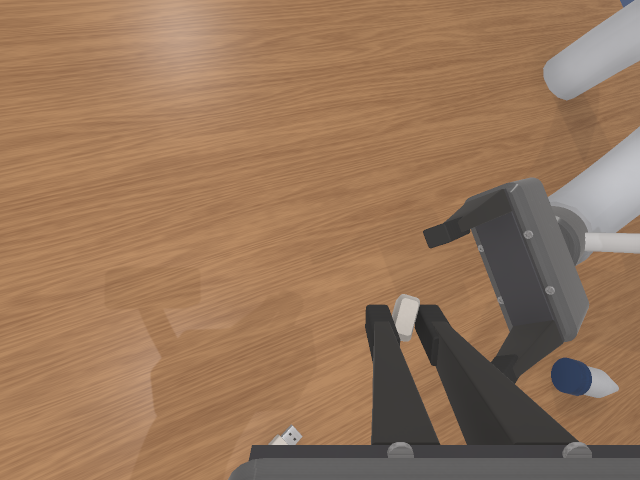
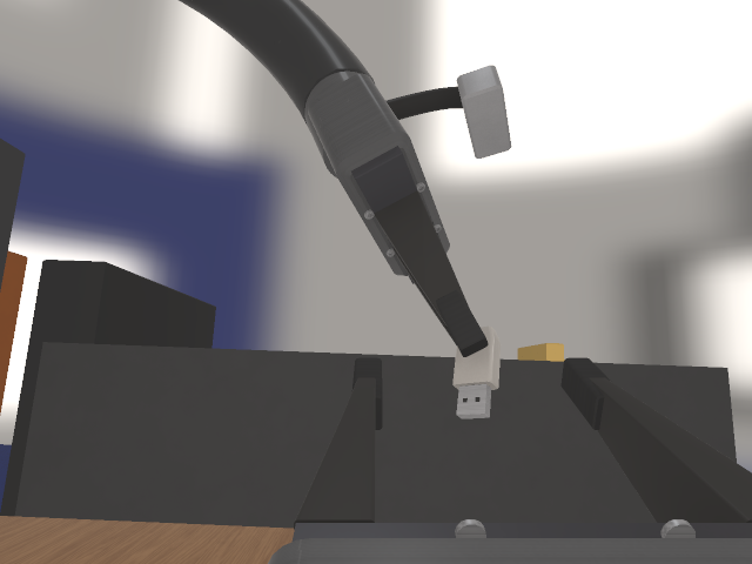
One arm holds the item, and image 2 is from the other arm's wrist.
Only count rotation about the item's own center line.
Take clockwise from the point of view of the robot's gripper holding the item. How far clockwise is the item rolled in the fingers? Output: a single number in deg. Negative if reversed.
17
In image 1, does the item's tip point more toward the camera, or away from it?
Away
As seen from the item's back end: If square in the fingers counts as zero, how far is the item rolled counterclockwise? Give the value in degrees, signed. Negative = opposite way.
-17
